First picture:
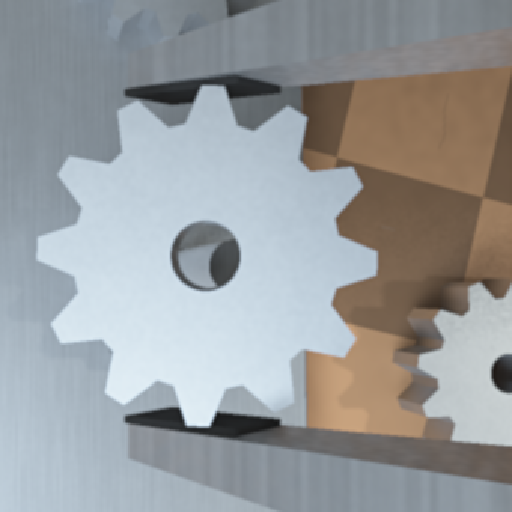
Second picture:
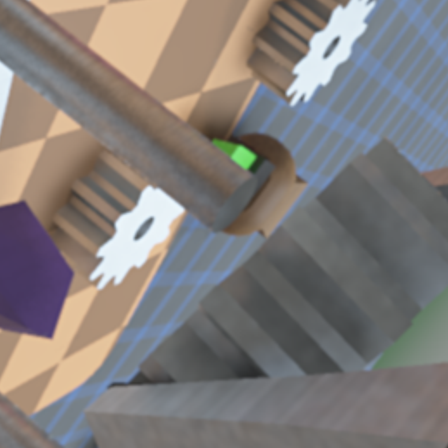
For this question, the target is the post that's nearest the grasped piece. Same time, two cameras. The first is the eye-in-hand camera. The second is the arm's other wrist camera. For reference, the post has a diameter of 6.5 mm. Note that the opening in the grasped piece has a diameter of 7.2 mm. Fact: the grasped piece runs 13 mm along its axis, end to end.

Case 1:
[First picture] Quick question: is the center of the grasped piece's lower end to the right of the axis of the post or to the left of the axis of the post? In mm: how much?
Left, 3.9 mm
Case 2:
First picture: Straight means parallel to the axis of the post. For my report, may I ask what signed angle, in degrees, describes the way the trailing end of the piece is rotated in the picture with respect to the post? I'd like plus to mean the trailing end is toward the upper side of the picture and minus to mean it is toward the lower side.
-1.5°
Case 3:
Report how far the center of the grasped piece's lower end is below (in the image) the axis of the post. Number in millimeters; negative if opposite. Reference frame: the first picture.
-1.1
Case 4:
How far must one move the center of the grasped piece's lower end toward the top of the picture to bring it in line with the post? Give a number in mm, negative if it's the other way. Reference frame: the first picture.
-1.1
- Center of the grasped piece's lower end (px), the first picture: (209, 256)
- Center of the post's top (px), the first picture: (235, 266)
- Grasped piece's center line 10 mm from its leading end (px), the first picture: (206, 256)
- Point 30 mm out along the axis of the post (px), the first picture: (302, 261)
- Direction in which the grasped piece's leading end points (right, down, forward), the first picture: [0.06, 0.00, 1.00]
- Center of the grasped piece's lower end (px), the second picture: (251, 268)
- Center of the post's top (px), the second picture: (234, 205)
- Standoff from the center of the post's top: 4.5 mm
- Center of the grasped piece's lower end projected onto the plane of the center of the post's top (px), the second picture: (214, 239)
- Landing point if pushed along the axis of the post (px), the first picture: (203, 257)
